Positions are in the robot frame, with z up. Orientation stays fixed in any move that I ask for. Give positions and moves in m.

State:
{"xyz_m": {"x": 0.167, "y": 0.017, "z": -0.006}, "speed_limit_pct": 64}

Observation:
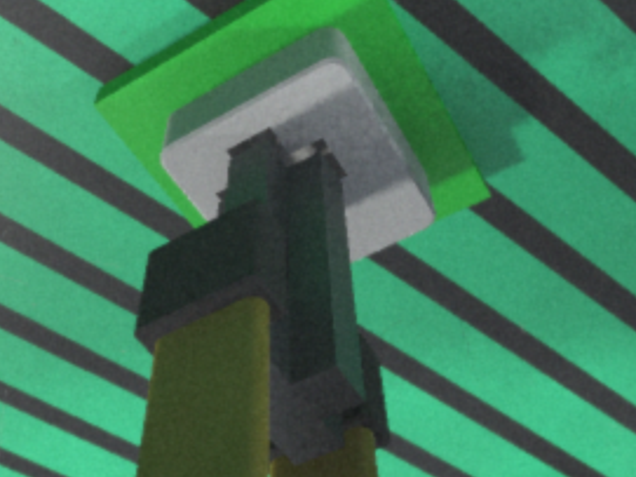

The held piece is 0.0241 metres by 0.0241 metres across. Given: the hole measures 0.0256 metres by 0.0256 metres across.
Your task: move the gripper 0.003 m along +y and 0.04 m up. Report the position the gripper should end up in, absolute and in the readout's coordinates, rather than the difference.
{"x": 0.167, "y": 0.020, "z": 0.034}

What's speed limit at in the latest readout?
64%

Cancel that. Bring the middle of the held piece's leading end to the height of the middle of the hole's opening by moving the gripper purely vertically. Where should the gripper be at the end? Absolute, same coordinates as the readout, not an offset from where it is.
{"x": 0.167, "y": 0.017, "z": -0.009}
